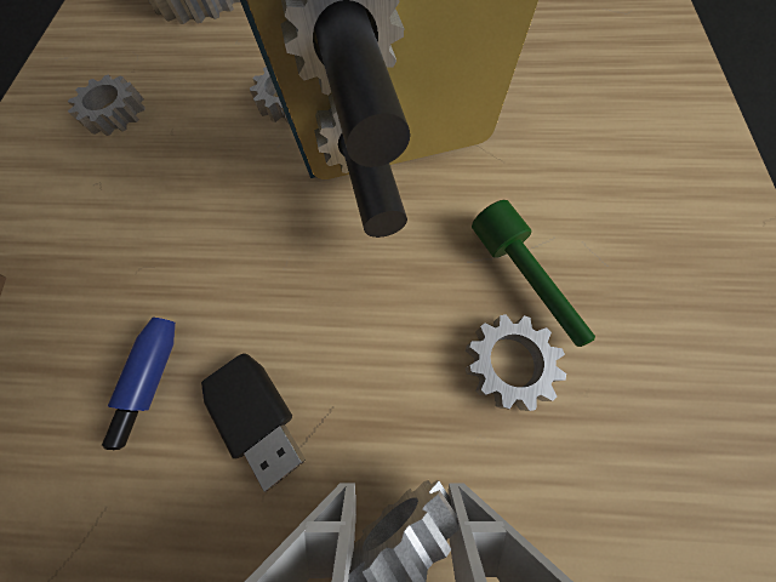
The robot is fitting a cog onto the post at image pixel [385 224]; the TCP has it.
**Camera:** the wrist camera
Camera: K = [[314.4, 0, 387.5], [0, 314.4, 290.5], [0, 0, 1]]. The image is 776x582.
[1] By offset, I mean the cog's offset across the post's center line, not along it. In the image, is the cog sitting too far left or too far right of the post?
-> Left
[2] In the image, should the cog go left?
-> No
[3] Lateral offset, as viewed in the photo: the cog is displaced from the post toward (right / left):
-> Left
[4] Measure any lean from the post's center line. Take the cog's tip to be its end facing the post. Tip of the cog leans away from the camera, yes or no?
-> No
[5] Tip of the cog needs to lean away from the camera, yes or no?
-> Yes
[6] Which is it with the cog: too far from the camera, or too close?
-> Too far from the camera, 5.7 mm.
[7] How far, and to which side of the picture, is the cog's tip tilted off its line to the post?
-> 21° to the left
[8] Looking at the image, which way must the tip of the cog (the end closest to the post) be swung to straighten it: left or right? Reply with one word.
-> right
